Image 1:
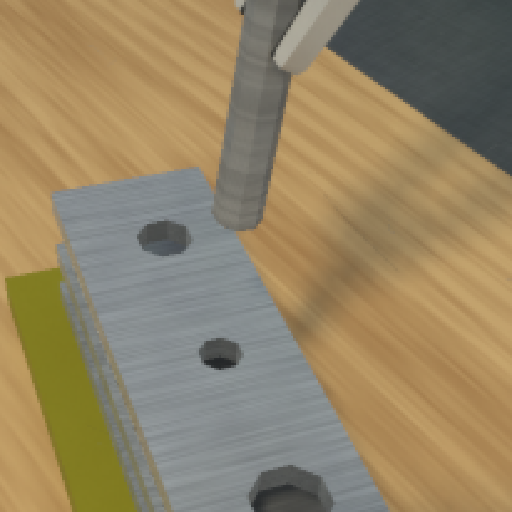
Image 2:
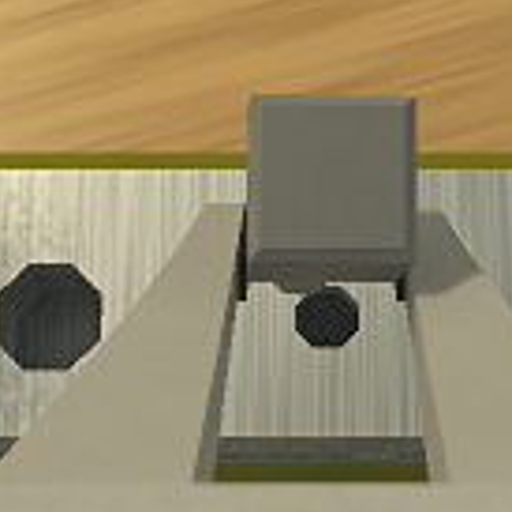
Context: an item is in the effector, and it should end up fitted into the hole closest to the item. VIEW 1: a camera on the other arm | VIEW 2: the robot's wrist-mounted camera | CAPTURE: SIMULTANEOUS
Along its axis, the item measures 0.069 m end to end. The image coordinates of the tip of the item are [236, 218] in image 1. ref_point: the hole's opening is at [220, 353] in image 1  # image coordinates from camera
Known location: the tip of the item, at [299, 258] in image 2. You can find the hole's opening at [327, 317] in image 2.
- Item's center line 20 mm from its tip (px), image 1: [254, 122]
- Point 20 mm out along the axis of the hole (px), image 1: [224, 284]
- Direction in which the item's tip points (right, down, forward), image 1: [-0.14, 0.74, 0.66]
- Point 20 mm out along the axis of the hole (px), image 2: [327, 289]
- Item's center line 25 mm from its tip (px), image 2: [308, 235]
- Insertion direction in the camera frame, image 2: [0.00, 0.28, 0.96]
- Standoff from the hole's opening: 39.6 mm
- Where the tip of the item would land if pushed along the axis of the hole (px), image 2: [303, 318]
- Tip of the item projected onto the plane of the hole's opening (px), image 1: [226, 364]
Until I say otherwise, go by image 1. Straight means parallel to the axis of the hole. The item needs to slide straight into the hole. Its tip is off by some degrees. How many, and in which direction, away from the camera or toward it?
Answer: 6 degrees, toward the camera.
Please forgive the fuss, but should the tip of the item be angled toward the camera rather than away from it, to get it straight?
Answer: No
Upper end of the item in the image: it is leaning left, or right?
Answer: right
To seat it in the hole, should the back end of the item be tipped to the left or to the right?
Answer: left
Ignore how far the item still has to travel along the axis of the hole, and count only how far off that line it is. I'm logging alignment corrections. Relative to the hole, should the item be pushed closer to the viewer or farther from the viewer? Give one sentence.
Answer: It should be pushed farther from the viewer.
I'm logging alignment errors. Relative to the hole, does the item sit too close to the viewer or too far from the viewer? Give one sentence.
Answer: It sits too close to the viewer.
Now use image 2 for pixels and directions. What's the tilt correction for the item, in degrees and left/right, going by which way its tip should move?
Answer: 3° right
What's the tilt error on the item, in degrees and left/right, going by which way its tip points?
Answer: 3° left
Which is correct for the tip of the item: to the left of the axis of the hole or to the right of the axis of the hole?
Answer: Left
